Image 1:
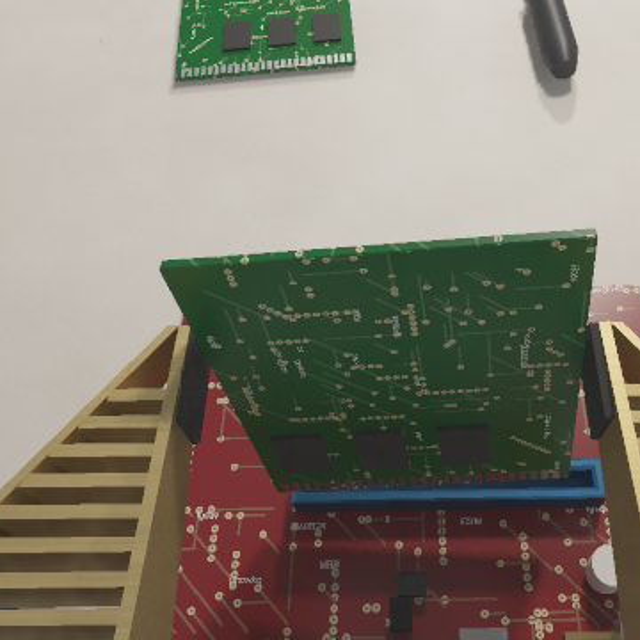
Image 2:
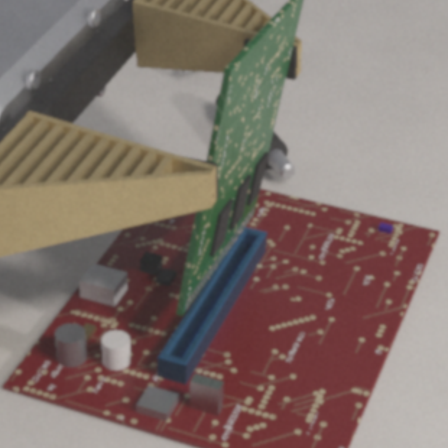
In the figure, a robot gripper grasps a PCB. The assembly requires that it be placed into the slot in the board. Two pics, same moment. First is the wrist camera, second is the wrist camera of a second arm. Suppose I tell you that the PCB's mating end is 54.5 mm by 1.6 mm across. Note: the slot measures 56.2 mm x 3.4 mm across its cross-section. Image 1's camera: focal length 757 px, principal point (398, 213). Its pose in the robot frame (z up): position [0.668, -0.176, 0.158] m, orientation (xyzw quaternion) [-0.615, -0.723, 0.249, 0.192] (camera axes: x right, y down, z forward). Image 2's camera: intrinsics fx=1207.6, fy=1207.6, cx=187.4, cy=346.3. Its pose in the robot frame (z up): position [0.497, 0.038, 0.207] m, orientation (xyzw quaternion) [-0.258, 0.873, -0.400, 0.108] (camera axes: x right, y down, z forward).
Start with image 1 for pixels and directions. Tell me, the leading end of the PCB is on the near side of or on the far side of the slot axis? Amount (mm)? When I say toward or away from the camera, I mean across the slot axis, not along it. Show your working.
Image 1: leading end at (421, 481), slot at (448, 480)
Image 2: leading end at (217, 261), slot at (216, 289)
Let g be the gap along the axis, d the offset away from image 1's camera, and s the offset to the right in image 1
s ≈ -5.1 mm
In image 1 it looks -0.8 mm out along the axis: 0.3 g + 0.95 d + 0.05 s = -0.8
In image 2 it looks 7.4 mm out along the axis: 0.78 g - 0.25 d - 0.57 s = 7.4
Solving: g = 5.1 mm, d = -2.2 mm
So: Near side, 2.2 mm

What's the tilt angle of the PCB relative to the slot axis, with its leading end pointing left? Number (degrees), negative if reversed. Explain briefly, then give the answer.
Leading end at (421, 481)
50 mm back along its center line: (389, 328)
If it were straight, that would be at (420, 365)
The difference has a component of 32.9 px left
At about 7.28 px/mm, that's 32.9 / 7.28 = 4.5 mm
Its tail end leans asin(4.5 / 50) = 5° that way, so its leading end points right
So: -5

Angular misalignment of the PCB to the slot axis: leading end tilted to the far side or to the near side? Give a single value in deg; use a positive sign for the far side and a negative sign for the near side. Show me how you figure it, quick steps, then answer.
Leading end at (421, 481)
50 mm back along its center line: (389, 328)
If it were straight, that would be at (420, 365)
The difference has a component of 37.7 px to the far side
At about 6.62 px/mm, that's 37.7 / 6.62 = 5.7 mm
Its tail end leans asin(5.7 / 50) = 7° that way, so its leading end points to the near side
So: -7
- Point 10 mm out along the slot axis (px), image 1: (449, 462)
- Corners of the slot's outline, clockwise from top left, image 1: (304, 473), (592, 468), (594, 486), (303, 491)
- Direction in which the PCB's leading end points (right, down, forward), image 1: [0.11, 0.68, 0.72]
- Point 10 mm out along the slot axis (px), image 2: (217, 259)
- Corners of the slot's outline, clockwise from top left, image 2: (246, 230), (257, 233), (181, 356), (168, 353)
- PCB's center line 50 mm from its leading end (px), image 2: (254, 92)
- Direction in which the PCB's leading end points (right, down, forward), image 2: [-0.16, 0.76, 0.63]
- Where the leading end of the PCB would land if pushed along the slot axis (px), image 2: (216, 276)
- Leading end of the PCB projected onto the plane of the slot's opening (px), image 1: (421, 489)

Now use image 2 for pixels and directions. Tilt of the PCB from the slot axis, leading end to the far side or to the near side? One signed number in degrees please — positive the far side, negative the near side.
-2

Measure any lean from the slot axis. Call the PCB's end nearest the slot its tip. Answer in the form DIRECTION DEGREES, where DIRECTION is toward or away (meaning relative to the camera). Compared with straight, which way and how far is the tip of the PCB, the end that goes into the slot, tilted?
toward 2
